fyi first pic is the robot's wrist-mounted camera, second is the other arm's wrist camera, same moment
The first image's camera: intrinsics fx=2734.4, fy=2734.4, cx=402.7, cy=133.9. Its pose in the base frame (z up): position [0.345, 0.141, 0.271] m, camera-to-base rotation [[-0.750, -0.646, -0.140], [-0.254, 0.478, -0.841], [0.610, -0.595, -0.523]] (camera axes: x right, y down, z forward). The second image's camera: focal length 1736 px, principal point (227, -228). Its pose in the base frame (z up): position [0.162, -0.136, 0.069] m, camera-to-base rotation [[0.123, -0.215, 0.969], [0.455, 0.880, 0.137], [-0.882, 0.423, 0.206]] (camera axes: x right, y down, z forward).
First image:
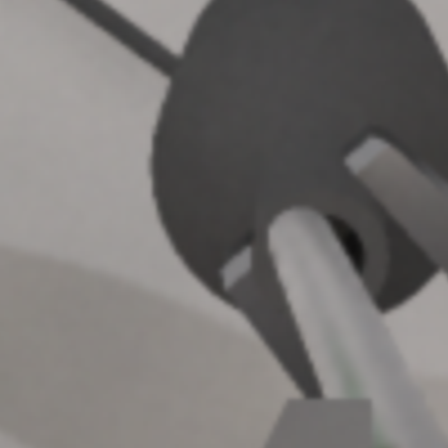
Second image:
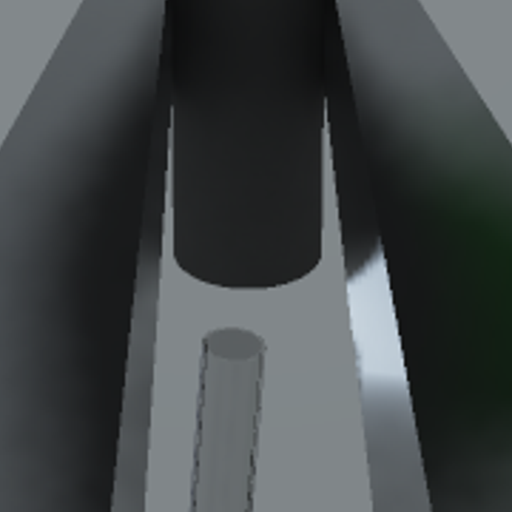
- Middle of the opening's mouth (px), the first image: (319, 258)
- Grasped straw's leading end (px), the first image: (300, 240)
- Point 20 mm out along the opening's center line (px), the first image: (321, 298)
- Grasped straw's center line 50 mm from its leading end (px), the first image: (345, 335)
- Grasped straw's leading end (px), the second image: (233, 344)
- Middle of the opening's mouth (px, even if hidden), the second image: (247, 250)
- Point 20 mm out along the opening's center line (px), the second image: (246, 443)
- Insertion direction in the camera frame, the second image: [0.00, -0.97, -0.24]
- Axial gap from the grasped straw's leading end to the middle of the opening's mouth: 12.2 mm
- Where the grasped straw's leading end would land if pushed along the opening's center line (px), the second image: (234, 227)
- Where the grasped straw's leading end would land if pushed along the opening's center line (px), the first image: (300, 218)
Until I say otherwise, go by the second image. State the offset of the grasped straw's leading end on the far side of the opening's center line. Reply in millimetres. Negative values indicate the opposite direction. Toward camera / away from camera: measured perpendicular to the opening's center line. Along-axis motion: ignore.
4.2
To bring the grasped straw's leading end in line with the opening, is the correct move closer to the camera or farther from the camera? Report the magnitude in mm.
Closer, 4.2 mm
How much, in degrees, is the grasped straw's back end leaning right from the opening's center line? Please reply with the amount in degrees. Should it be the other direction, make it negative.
-4
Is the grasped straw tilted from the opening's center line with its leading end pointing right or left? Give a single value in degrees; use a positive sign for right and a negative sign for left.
4
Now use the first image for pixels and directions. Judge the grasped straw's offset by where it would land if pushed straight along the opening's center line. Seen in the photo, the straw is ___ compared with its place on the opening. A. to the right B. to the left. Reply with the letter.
B
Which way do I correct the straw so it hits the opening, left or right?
right
